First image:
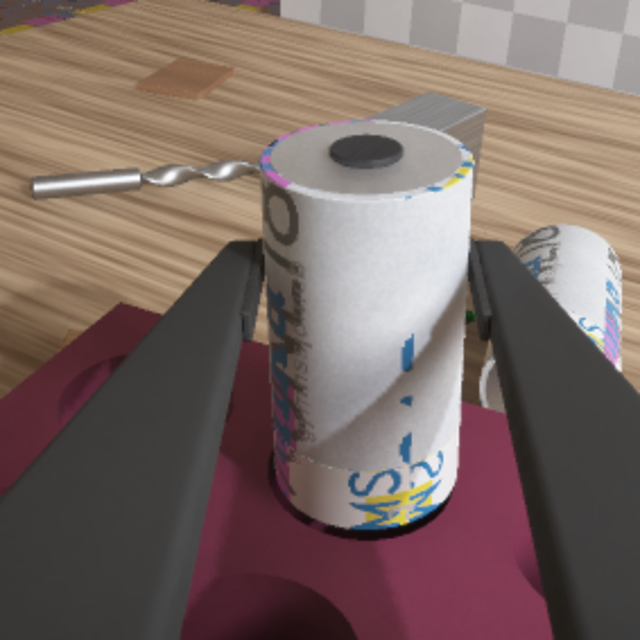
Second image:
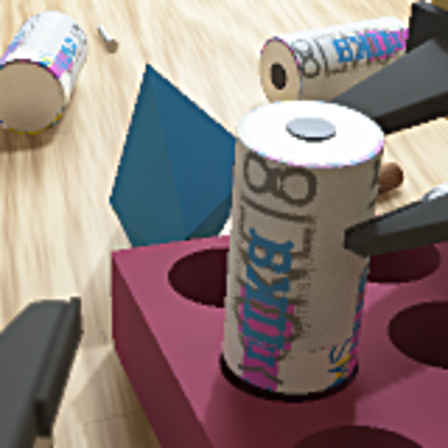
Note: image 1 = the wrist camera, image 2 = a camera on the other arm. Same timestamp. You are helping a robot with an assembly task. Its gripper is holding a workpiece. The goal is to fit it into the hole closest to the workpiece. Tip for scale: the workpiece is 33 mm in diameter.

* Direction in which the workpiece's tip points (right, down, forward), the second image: [-0.09, 0.85, 0.52]
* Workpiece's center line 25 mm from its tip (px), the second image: x=297, y=268
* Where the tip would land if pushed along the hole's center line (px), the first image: x=365, y=473
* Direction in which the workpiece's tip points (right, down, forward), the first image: [0.00, 0.91, 0.42]
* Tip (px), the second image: x=289, y=353
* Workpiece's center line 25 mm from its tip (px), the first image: x=366, y=349
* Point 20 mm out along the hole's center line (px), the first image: x=369, y=381
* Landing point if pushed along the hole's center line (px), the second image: x=289, y=360
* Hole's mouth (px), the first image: x=361, y=469
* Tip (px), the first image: x=366, y=464
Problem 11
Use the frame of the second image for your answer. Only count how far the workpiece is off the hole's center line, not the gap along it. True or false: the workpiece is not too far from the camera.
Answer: False
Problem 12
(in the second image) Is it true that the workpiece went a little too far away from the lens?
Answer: Yes
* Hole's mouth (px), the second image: x=288, y=363
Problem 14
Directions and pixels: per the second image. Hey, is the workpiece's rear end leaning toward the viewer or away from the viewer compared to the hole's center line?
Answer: Toward
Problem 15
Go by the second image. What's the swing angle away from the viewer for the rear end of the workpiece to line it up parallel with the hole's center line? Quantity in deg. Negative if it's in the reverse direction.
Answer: 4
